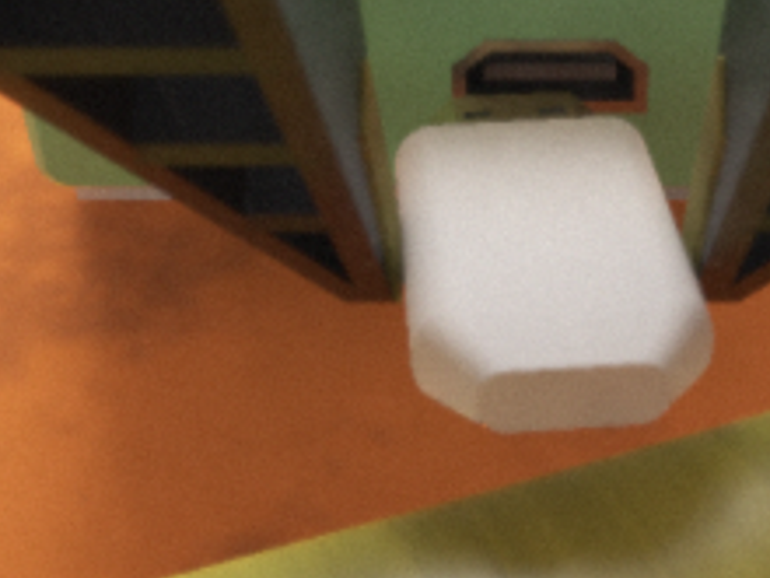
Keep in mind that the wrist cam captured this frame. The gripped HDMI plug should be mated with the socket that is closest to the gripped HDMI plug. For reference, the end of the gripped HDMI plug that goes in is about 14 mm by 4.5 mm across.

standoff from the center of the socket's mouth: 3.3 mm
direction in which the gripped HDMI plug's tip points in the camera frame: [-0.10, -0.57, 0.81]
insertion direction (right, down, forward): [0.00, -0.75, 0.67]

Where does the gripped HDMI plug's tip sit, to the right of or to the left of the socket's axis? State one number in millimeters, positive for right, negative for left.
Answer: -3.3

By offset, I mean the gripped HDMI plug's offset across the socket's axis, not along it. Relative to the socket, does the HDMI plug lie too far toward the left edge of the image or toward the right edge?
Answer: It lies too far toward the left edge.
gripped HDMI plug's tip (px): x=510, y=119
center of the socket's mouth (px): x=550, y=76
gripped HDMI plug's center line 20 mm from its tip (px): x=533, y=220

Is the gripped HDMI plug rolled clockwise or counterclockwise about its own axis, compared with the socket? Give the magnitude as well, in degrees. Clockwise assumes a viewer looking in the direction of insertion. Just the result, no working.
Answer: 0°

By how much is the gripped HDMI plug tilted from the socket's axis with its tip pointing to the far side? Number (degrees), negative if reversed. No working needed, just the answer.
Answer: 13

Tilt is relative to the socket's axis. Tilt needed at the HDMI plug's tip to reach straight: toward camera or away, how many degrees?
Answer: Toward, 13°
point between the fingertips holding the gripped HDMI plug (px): x=542, y=269
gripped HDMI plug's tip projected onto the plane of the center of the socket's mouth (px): x=511, y=96

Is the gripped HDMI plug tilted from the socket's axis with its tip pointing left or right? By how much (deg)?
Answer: 6° left

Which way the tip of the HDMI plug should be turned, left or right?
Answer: It should be turned to the right.

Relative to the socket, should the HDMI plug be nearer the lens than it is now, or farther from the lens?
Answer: Nearer
